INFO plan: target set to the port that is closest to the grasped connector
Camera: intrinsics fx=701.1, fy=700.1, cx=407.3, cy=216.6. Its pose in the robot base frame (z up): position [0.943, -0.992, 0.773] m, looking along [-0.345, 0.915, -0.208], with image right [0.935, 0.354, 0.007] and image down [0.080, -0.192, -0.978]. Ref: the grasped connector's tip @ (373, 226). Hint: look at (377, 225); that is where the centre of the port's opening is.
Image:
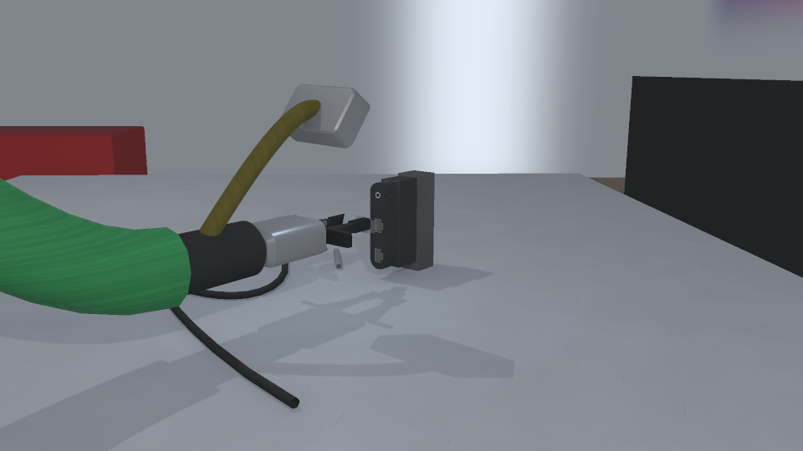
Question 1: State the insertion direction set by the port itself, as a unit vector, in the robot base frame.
[0.29, 0.96, 0.00]
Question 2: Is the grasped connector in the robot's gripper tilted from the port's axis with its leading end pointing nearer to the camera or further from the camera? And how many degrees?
Unclear from this view: somewhere between 6° nearer and 22° further. A closer look or another angle would help.
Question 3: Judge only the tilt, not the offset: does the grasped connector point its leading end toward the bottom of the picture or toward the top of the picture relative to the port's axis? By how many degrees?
Hard to tell from this view: probably between 7° down and 36° down. I'd look again from closer, or from another side.
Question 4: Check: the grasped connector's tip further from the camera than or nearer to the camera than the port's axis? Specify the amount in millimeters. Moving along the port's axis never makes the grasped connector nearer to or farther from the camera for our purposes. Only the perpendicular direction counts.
nearer, 1 mm
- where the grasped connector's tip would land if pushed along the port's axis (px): (378, 225)
